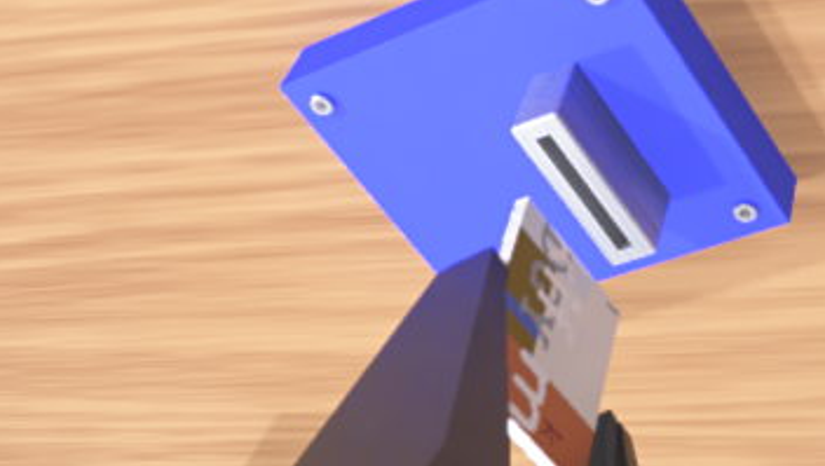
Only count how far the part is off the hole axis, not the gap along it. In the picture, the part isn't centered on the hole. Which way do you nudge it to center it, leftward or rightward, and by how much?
Leftward, 0.8 mm
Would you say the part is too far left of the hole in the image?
No
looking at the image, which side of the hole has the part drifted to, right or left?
right
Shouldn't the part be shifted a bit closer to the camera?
No
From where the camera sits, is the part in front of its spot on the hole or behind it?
in front
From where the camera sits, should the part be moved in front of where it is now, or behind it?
behind
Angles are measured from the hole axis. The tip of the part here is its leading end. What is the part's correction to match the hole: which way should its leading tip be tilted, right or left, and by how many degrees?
Right, 2 degrees
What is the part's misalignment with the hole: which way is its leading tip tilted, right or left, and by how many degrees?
Left, 2 degrees
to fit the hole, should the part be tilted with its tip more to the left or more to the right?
right
